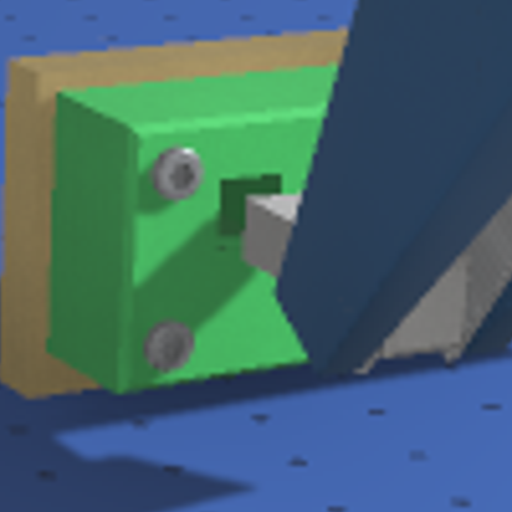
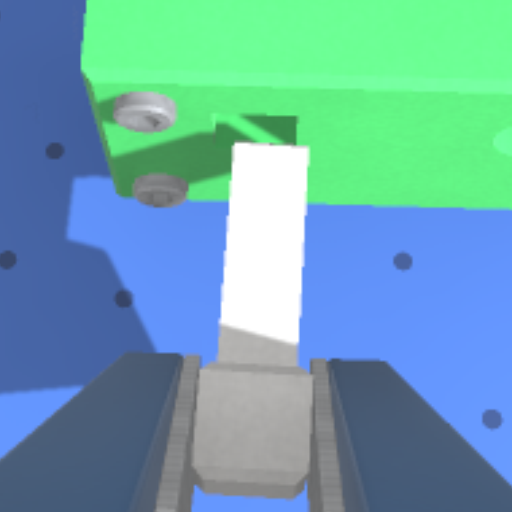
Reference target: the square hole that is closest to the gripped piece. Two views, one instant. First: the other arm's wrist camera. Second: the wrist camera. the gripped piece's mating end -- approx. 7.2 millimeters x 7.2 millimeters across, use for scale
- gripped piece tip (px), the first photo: [270, 225]
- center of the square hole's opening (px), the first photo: [249, 211]
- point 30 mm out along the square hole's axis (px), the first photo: [405, 287]
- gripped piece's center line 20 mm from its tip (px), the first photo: [369, 277]
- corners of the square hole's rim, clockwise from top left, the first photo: [220, 180], [281, 172], [277, 242], [216, 250]
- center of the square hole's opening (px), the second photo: [254, 132]
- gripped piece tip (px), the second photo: [270, 156]
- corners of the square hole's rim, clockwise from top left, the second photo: [211, 113], [297, 116], [295, 150], [214, 147]
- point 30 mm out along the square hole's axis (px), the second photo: [242, 439]
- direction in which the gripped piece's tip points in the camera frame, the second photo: [0.06, -0.92, 0.39]
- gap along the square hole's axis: 0.0020 m
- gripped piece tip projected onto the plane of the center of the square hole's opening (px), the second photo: [271, 138]
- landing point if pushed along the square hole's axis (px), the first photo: [260, 220]
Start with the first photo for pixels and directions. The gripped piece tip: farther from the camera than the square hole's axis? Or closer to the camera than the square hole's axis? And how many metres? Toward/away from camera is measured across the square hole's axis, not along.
0.0020 m farther
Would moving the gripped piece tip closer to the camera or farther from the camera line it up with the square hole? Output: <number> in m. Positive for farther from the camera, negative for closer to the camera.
-0.0020
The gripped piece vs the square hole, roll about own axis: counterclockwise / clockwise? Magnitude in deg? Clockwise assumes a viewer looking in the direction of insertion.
1° clockwise
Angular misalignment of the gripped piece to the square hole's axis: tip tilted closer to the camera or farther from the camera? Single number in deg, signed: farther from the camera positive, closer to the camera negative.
1
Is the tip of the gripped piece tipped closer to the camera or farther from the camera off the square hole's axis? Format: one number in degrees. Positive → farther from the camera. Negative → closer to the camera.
1
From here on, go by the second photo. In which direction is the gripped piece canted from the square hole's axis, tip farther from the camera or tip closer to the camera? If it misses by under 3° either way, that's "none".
none
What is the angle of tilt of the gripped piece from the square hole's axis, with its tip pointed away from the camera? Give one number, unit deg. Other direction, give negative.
0
